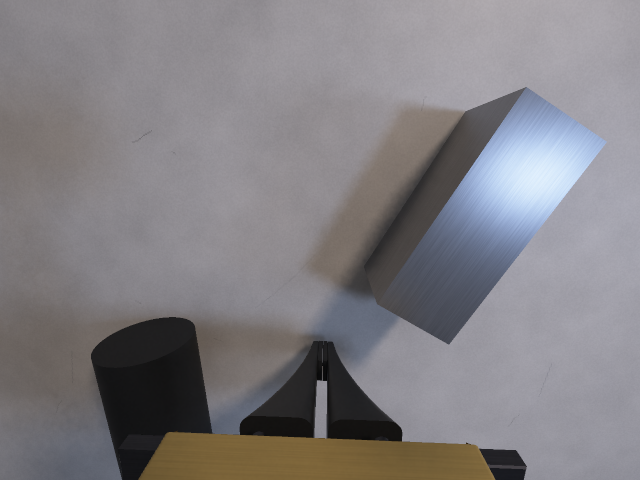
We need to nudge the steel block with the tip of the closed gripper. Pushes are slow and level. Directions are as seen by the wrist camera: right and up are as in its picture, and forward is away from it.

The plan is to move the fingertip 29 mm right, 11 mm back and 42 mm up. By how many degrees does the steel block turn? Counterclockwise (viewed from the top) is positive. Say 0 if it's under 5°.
0
